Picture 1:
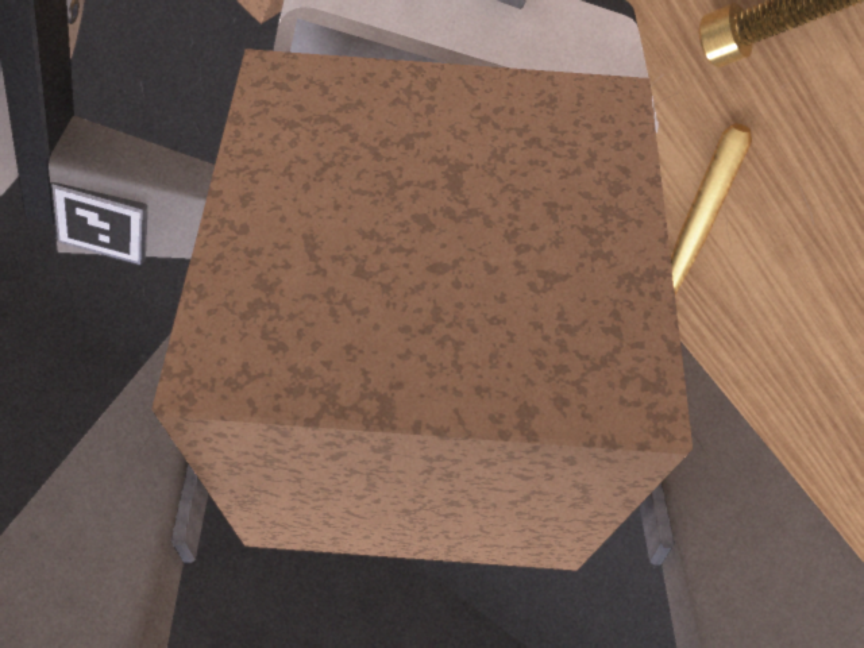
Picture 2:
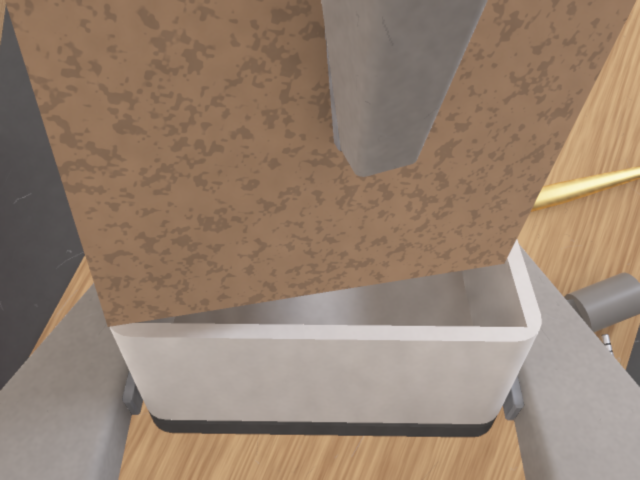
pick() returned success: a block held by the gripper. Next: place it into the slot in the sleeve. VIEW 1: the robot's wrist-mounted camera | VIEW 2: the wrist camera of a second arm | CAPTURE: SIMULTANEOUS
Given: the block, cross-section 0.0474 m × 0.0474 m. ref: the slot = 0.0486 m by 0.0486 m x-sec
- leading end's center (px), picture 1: (437, 191)
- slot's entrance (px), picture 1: (424, 198)
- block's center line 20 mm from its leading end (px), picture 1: (429, 310)
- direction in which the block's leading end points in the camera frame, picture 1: [0.06, -0.87, 0.50]
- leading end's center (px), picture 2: (278, 165)
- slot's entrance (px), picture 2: (323, 189)
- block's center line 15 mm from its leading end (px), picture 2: (283, 70)
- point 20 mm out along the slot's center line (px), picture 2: (324, 67)
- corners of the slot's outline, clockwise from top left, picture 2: (188, 98), (461, 99), (527, 327), (120, 322)
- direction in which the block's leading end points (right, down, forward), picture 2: [-0.08, 0.68, 0.73]
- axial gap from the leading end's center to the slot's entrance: 4.6 mm
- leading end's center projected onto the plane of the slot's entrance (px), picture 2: (280, 189)
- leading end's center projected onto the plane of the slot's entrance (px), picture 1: (438, 169)

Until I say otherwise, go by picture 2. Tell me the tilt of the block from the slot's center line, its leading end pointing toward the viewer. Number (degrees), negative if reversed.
0

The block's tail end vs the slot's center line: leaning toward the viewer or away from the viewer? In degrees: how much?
0 degrees

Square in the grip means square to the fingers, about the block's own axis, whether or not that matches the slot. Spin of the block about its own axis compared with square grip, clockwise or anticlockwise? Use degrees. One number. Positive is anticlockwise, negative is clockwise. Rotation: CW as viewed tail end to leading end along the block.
-2

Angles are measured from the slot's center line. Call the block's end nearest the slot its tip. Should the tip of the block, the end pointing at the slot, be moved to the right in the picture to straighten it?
Yes

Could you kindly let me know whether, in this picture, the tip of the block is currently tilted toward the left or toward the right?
The tip is tilted toward the left.

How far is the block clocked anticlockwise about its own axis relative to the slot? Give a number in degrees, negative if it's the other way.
+16

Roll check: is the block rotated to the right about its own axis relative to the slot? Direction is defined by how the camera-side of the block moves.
yes

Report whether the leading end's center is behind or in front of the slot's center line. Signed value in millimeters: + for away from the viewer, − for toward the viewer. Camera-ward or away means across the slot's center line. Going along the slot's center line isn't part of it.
+0.3

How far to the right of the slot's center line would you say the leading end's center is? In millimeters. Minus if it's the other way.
-6.5

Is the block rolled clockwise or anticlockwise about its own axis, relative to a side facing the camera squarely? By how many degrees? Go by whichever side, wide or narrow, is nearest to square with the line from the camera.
14 degrees anticlockwise
